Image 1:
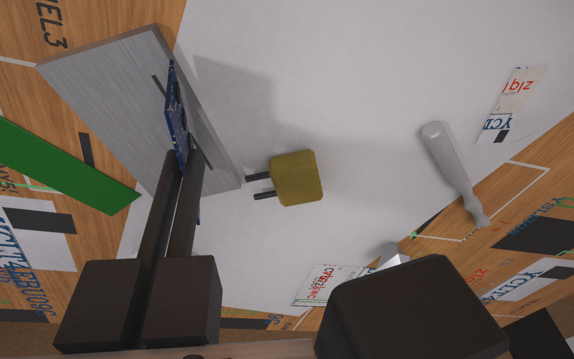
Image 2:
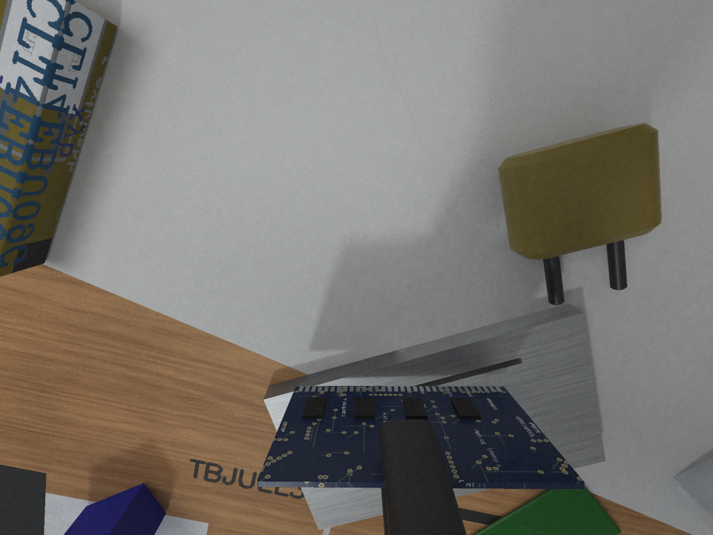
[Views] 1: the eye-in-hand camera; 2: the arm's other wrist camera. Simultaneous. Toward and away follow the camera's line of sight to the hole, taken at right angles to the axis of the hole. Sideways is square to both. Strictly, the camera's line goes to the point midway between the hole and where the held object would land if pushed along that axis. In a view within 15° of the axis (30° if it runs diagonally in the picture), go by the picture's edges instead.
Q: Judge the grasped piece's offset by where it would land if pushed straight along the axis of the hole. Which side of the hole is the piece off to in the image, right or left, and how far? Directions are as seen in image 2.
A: Left, 7 mm

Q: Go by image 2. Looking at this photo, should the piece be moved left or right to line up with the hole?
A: It should be moved right.

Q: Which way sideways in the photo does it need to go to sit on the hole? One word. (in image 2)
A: right

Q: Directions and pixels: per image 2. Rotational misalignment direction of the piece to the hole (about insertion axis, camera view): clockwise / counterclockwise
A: clockwise

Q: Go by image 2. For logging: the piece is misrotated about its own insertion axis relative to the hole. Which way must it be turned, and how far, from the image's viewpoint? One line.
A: counterclockwise 16 degrees

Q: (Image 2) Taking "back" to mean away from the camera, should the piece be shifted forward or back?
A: back

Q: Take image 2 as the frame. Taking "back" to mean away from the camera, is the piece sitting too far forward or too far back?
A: too far forward

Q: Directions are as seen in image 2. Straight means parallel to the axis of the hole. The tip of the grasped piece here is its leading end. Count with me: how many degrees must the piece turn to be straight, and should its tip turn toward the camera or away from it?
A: 8 degrees, toward the camera.
